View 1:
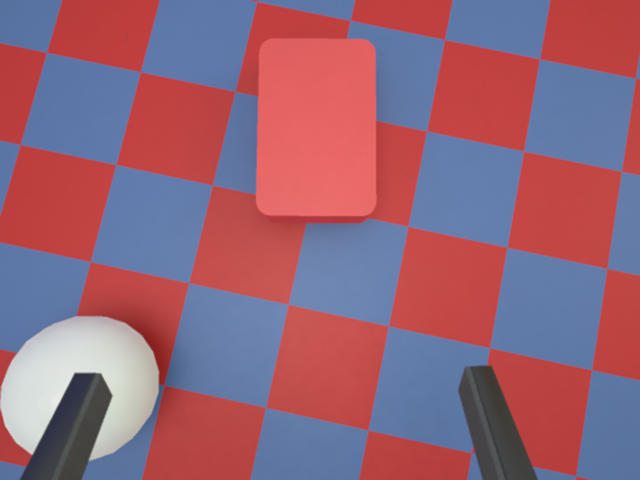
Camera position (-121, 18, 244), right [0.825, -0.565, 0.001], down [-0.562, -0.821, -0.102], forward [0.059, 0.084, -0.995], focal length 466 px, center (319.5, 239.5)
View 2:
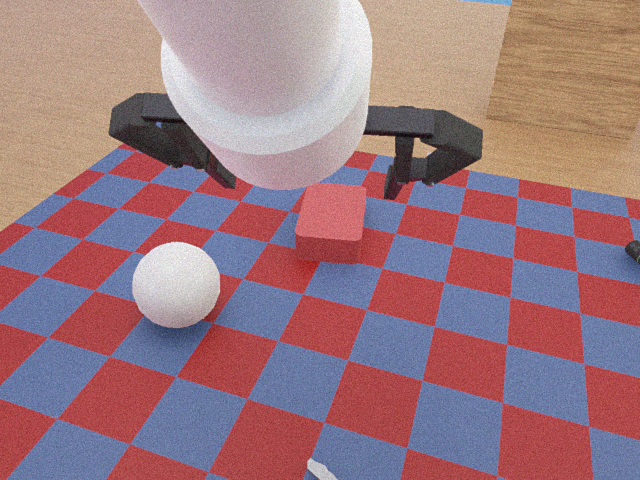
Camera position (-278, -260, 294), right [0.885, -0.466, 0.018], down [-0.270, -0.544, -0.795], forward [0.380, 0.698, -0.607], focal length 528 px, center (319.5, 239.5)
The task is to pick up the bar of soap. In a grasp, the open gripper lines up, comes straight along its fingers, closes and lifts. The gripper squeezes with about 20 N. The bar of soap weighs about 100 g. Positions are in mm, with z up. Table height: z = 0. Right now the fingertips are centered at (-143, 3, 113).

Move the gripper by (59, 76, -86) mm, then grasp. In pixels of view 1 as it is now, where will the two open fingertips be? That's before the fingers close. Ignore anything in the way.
(211, 141) and (413, 138)

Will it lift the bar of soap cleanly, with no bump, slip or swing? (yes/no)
yes

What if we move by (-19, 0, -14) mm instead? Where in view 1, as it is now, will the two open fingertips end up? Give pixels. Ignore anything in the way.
(75, 410) and (396, 405)

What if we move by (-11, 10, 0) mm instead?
(52, 375) and (405, 369)

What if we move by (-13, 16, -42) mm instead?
(107, 344) and (372, 340)
